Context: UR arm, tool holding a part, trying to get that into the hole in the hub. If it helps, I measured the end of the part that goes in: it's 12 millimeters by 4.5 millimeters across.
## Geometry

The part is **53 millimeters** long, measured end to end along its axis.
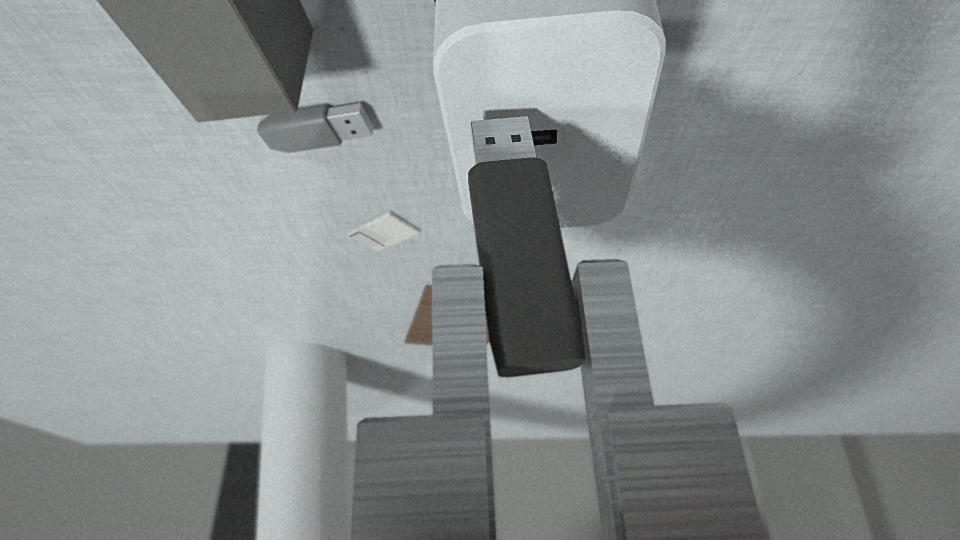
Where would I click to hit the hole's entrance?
x=529, y=138
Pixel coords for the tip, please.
x=498, y=124
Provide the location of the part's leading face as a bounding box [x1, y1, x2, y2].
[470, 115, 528, 134]
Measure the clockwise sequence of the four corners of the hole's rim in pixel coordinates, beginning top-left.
x=502, y=133, x=557, y=129, x=556, y=143, x=503, y=147
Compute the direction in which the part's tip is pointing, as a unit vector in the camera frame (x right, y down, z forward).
[-0.12, -0.90, 0.42]
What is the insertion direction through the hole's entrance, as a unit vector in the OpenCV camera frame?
[-0.01, -0.88, 0.47]
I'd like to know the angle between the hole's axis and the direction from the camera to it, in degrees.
48 deg
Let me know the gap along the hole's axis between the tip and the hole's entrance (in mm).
4 mm
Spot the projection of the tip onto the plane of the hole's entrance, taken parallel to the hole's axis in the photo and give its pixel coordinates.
x=498, y=109
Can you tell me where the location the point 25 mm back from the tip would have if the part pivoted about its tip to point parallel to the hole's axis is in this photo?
x=502, y=224
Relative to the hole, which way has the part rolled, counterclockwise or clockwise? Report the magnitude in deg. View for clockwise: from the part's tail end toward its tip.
Clockwise, 6 deg
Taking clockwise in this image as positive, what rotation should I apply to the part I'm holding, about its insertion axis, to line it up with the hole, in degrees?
-6°
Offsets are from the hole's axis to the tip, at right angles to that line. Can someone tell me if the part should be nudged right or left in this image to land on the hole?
It should be nudged right.
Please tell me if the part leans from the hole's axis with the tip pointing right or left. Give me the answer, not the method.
Left
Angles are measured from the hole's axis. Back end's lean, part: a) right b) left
a
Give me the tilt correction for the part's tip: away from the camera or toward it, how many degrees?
Away from the camera, 4°
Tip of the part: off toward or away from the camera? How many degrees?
Toward, 4°
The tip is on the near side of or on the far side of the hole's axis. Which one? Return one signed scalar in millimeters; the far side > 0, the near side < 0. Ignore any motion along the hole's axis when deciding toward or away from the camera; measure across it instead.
-10
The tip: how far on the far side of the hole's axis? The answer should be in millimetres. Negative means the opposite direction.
-10
